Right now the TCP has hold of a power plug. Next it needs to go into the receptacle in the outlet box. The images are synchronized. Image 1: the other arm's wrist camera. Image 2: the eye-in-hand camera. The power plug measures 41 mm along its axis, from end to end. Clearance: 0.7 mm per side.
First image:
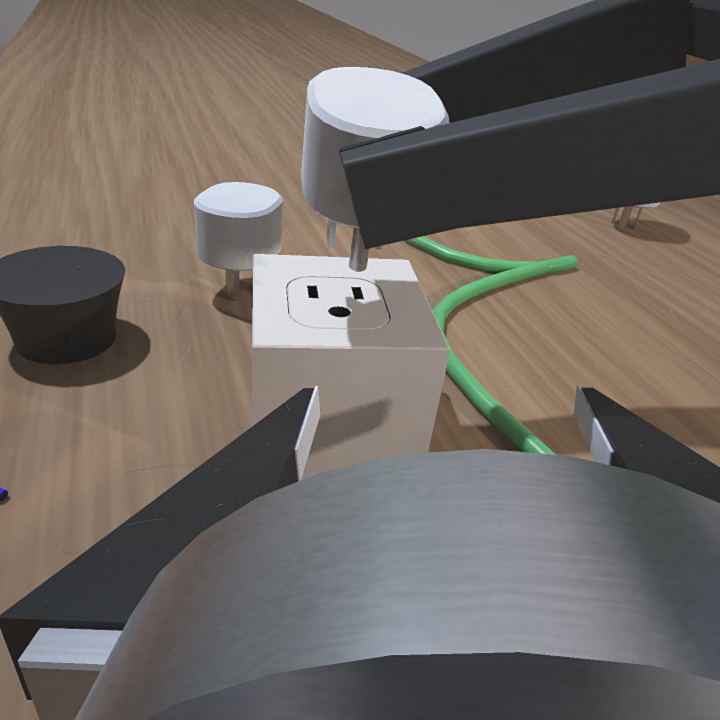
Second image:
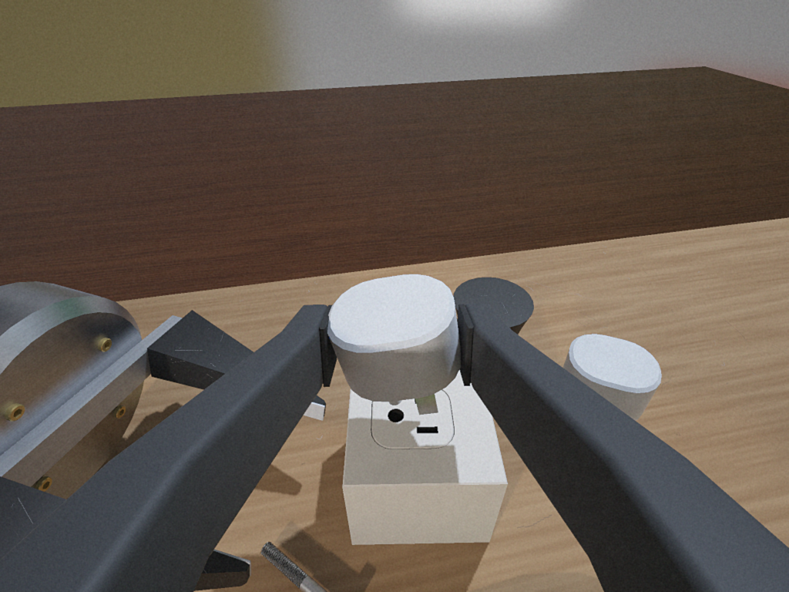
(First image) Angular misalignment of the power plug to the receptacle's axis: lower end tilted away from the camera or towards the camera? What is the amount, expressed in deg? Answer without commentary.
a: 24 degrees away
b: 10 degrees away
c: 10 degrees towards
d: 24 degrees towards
b

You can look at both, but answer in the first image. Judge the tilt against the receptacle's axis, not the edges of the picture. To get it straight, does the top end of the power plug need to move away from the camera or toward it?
Away

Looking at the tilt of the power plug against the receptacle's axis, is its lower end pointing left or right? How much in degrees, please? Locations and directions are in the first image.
Left, 2 degrees

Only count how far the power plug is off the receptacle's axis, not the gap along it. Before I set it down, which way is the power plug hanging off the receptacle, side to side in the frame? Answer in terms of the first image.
Right

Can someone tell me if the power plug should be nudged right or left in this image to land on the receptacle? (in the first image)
It should be nudged left.

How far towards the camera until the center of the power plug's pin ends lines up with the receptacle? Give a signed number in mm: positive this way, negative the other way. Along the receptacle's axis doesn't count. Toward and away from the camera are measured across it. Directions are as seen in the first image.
+0.3

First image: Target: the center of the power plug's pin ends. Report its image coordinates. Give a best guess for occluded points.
(355, 254)

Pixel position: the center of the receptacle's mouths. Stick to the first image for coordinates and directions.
(337, 301)

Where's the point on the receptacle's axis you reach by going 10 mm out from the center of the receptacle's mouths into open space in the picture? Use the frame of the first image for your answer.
(340, 268)

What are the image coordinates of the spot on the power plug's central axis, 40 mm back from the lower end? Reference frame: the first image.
(377, 102)

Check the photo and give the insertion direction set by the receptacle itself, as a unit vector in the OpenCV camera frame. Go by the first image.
[-0.10, 0.83, 0.55]

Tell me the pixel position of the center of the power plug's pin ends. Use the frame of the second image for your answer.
(412, 398)

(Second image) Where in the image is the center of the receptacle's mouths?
(411, 415)

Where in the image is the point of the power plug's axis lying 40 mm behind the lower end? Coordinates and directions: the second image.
(389, 310)

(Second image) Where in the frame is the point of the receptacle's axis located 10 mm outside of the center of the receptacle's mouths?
(412, 397)

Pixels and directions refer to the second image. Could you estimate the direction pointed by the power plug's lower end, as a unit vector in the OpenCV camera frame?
[0.18, 0.76, 0.62]

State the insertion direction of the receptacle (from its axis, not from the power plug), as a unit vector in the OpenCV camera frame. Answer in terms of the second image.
[0.01, 0.78, 0.63]

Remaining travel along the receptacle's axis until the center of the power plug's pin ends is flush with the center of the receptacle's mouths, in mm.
14.2 mm

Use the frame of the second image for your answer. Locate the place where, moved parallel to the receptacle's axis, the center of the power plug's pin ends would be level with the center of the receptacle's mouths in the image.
(411, 423)

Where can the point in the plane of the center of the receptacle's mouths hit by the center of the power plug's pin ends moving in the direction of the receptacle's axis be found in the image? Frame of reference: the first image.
(350, 301)
